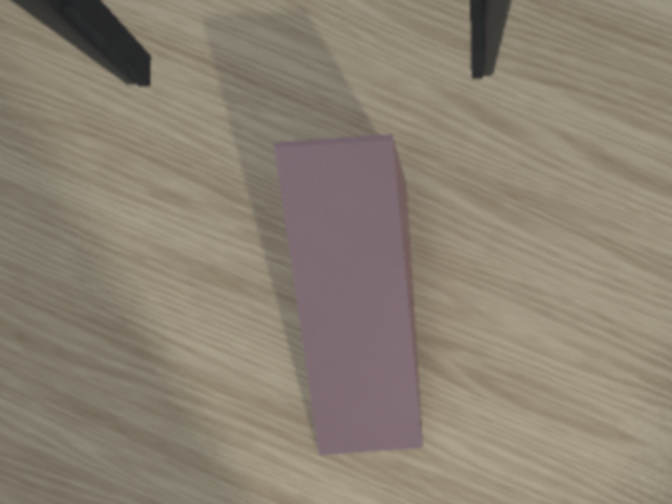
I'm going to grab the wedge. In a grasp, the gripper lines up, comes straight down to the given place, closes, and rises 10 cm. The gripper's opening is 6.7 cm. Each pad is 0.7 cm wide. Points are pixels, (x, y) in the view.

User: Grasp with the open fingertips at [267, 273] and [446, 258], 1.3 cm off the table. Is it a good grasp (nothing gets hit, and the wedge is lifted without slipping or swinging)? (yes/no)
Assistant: yes
